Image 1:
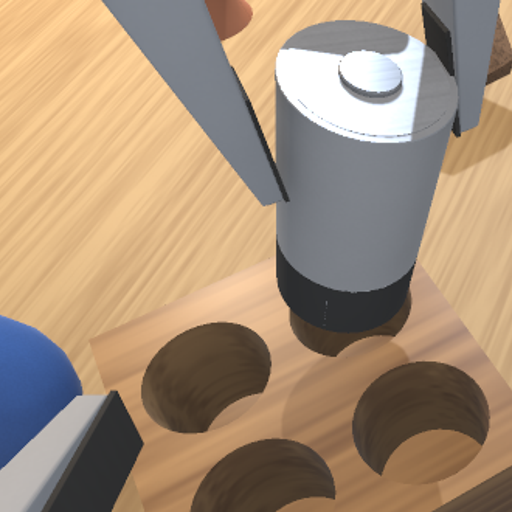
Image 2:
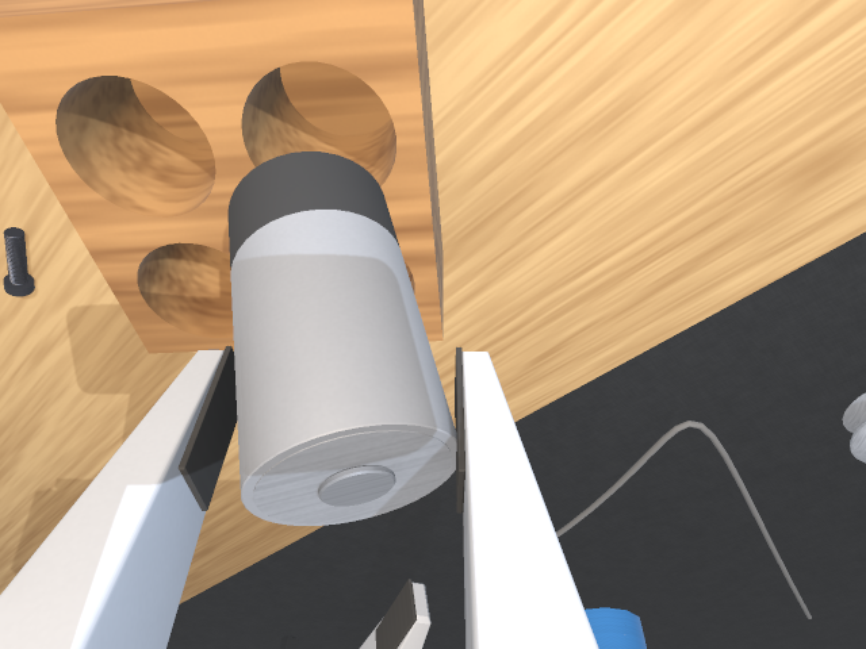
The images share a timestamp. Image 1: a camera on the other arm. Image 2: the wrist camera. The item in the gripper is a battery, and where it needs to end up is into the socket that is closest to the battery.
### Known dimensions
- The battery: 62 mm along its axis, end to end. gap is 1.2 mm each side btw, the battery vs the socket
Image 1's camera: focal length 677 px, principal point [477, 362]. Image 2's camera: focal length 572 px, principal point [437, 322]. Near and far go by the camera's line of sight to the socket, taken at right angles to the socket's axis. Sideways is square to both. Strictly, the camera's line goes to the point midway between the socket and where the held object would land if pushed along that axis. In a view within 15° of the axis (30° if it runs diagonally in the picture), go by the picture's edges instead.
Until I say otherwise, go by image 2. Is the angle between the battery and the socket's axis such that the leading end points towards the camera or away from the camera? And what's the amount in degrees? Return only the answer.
Towards, 2°

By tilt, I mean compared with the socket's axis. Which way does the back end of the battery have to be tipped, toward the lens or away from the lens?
Toward the lens

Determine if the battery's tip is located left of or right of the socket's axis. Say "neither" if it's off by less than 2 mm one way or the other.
Right

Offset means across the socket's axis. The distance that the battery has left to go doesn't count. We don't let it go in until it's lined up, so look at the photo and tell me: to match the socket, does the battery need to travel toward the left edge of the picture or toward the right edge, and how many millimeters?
Toward the left edge, 3 mm

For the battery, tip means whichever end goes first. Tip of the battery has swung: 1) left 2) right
1

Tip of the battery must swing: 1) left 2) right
2

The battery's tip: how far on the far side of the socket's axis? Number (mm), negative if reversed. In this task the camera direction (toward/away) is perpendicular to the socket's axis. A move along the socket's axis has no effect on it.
7

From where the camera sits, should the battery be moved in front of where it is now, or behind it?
in front
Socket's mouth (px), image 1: [350, 305]
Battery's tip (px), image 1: [343, 279]
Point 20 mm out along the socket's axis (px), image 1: [333, 259]
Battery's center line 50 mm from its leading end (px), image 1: [364, 125]
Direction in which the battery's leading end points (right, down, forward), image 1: [-0.24, 0.50, 0.83]
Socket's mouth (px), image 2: [320, 141]
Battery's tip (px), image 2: [309, 216]
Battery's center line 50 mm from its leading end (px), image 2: [345, 418]
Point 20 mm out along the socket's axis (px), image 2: [304, 185]
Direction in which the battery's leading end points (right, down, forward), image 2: [-0.25, -0.76, 0.60]
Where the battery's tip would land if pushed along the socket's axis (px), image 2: [324, 171]
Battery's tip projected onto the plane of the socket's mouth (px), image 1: [359, 324]

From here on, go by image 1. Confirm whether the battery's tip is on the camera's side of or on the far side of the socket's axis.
Camera's side

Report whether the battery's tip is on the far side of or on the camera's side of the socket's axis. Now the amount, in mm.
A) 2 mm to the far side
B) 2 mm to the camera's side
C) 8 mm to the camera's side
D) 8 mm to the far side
C
